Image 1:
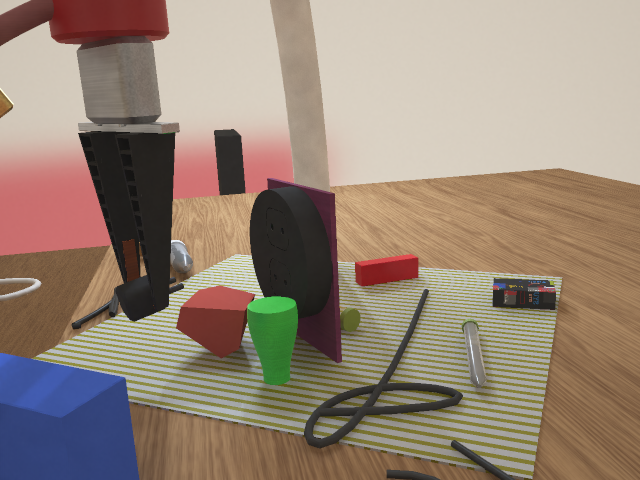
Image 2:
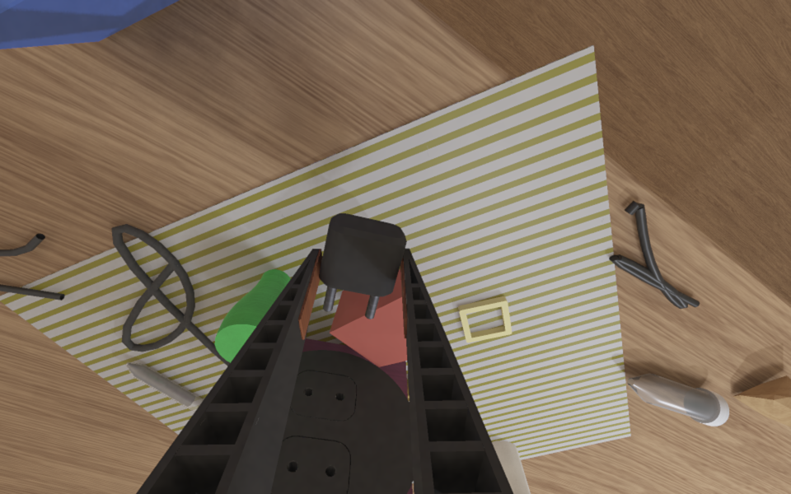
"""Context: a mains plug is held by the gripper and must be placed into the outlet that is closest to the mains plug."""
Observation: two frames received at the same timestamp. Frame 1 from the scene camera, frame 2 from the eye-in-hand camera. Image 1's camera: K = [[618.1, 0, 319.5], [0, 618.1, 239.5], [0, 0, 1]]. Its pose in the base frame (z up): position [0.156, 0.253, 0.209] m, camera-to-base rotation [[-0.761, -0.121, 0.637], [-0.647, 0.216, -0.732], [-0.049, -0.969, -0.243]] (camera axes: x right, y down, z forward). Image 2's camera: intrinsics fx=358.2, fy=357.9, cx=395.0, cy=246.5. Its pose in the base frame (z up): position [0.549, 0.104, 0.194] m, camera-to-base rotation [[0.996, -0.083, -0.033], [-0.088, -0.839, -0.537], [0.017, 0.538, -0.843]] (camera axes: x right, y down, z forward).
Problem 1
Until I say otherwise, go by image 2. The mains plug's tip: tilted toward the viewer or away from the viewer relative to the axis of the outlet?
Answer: Toward

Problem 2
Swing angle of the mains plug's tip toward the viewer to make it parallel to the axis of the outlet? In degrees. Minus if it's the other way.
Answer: -11

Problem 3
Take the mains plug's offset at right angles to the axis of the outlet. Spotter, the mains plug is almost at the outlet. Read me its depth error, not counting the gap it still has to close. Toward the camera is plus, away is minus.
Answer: +15 mm

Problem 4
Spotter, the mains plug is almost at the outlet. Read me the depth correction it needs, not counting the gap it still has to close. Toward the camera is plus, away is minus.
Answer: -15 mm

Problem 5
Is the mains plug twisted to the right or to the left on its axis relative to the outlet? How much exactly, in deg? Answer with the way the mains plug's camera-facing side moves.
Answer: 0 degrees
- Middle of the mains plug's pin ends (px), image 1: (179, 282)
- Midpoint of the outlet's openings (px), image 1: (280, 280)
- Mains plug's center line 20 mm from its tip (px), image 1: (153, 292)
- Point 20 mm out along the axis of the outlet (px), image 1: (257, 285)
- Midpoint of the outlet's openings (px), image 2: (324, 394)
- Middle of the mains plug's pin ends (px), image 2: (348, 313)
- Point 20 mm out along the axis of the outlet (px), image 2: (330, 373)
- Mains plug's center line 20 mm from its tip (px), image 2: (357, 274)
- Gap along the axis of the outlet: 82 mm
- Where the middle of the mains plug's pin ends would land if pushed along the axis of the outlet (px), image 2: (320, 417)
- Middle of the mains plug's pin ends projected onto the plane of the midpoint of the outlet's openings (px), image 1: (279, 262)

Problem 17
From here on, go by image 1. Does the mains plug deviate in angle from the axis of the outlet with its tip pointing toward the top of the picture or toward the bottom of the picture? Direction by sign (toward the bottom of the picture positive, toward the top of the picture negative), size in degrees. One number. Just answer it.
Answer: -11

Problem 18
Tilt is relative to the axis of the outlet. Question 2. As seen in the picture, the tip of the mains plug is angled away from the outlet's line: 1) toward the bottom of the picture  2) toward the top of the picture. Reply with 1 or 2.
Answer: 2
